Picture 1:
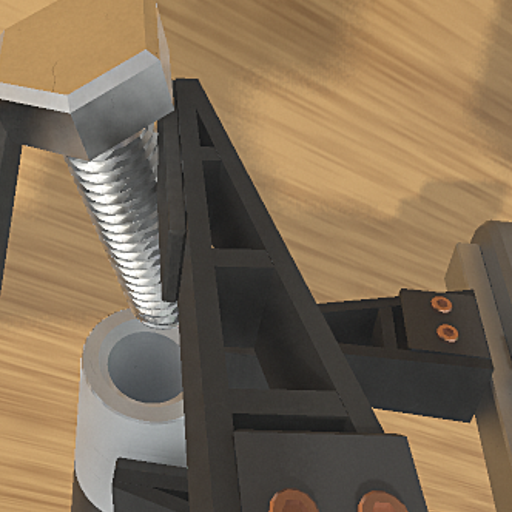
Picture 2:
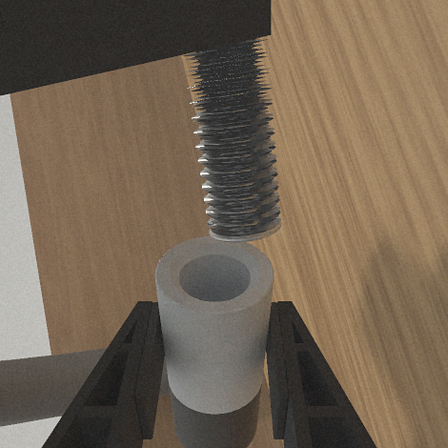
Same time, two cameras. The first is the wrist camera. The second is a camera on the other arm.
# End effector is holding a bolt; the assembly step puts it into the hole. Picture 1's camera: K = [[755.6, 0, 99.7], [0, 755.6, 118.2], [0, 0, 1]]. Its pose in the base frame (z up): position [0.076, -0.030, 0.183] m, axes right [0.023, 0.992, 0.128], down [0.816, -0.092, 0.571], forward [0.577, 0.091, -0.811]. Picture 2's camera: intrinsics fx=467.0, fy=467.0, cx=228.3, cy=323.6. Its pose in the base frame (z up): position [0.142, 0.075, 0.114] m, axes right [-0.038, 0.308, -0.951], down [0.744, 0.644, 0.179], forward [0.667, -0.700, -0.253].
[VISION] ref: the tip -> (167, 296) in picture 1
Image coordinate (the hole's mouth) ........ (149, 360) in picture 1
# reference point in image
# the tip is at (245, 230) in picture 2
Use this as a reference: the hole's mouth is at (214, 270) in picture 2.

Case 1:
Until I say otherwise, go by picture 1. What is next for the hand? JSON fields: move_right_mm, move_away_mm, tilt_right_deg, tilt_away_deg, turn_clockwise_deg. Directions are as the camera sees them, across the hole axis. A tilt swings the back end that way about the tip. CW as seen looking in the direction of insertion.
{"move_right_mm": -1.5, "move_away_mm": -6.6, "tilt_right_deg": 17, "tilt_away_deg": 9, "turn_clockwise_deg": 0}
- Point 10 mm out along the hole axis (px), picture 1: (154, 329)
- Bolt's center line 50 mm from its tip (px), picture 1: (101, 119)
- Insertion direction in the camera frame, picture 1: [-0.06, 0.79, 0.61]
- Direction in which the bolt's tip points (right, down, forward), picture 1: [0.27, 0.71, 0.65]
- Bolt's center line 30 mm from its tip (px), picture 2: (227, 71)
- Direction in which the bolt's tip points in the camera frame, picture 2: [0.12, 0.87, 0.48]
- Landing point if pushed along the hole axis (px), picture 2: (243, 275)
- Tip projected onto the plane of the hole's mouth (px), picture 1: (161, 335)

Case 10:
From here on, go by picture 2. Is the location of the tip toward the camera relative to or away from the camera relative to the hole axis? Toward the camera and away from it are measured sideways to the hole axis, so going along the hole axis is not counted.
Toward

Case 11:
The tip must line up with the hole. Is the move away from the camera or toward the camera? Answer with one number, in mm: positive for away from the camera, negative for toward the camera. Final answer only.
1
